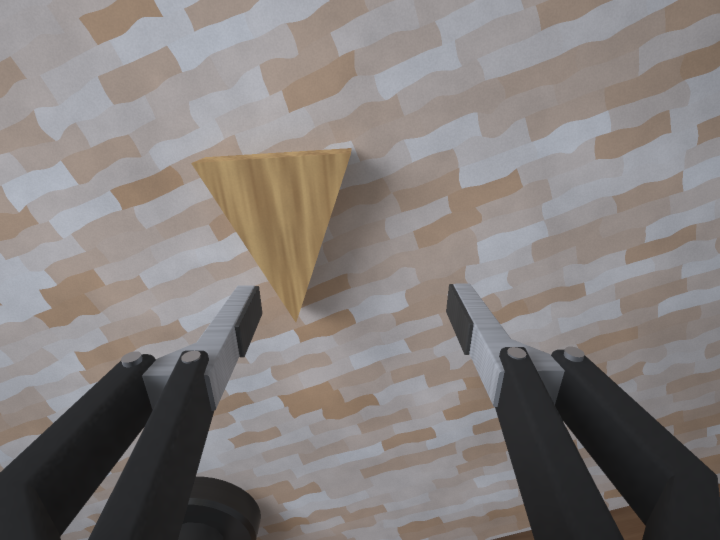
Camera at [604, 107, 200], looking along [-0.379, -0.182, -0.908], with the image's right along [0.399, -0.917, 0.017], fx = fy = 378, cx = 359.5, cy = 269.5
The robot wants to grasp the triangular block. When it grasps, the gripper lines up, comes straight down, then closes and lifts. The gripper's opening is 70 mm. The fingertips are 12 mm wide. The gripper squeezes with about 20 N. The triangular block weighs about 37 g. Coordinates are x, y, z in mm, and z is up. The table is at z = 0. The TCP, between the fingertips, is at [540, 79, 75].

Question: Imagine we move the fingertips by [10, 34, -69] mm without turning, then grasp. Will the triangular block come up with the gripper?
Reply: No.

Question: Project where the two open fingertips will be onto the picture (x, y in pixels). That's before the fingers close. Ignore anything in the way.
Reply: [233, 194] and [369, 194]

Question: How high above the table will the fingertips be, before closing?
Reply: 6 mm

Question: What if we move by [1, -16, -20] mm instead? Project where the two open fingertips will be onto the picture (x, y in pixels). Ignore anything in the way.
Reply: [306, 288] and [469, 286]

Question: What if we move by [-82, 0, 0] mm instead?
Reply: [207, 444] and [360, 442]

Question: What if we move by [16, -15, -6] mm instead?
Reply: [314, 271] and [498, 270]

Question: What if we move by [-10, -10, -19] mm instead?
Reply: [285, 304] and [446, 303]
